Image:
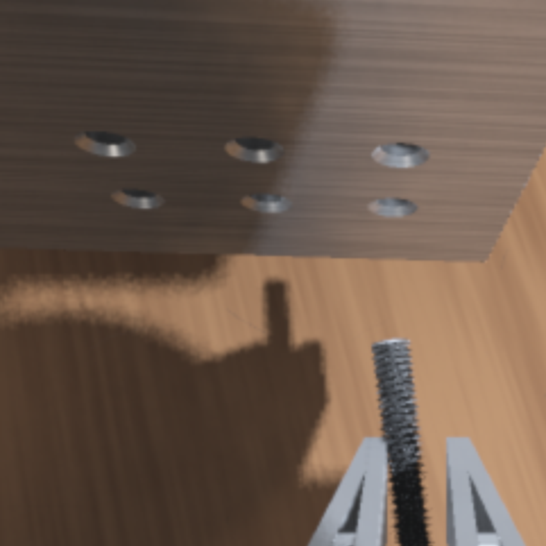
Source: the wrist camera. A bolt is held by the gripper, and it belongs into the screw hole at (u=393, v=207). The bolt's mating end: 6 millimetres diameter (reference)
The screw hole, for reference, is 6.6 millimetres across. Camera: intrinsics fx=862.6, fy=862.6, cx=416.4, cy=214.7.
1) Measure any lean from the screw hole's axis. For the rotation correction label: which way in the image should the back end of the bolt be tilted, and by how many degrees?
Left, 8°
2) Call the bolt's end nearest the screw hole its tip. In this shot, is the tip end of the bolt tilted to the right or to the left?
It's tilted to the left.
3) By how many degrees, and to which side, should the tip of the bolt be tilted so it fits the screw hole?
8° to the right
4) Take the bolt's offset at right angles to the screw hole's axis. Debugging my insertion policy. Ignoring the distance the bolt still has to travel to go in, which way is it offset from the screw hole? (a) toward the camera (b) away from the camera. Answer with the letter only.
a
